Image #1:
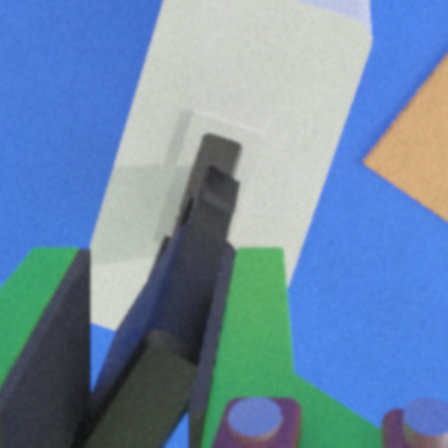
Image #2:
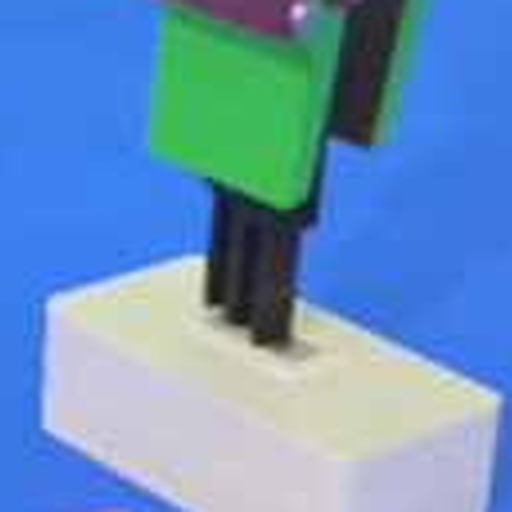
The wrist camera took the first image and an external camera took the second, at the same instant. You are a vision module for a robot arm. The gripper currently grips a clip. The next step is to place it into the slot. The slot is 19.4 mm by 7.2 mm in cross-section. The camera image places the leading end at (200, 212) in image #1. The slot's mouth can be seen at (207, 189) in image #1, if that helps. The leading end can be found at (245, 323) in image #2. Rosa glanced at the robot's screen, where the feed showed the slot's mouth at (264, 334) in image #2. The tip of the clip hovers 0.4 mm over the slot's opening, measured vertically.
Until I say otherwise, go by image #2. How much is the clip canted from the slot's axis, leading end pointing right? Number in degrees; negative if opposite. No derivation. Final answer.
-1
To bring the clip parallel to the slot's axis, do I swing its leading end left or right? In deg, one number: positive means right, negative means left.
1
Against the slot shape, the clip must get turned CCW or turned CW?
CCW
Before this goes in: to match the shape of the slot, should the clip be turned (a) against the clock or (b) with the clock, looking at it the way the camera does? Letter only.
a
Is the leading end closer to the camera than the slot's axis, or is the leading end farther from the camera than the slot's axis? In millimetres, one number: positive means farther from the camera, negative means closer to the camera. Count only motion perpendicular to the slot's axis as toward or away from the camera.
2.9
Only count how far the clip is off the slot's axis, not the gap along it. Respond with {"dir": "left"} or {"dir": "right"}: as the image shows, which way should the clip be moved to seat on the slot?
{"dir": "right"}
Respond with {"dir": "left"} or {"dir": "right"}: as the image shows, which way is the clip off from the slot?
{"dir": "left"}
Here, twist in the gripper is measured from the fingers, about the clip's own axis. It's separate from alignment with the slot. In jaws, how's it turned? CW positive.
+31°
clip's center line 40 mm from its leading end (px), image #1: (137, 415)
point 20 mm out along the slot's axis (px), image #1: (182, 271)
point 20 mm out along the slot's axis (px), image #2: (275, 209)
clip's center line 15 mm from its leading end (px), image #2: (255, 231)
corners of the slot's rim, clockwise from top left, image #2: (203, 318), (237, 307), (327, 351), (292, 363)
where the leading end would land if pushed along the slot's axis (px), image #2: (245, 325)
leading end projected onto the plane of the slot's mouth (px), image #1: (201, 211)
